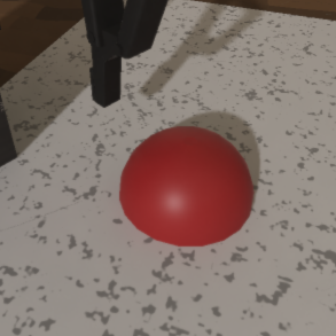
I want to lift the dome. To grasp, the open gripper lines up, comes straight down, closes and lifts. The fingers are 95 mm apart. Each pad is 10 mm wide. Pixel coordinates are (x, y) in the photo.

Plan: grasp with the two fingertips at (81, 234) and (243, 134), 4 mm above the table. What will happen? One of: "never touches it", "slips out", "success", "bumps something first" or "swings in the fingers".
success
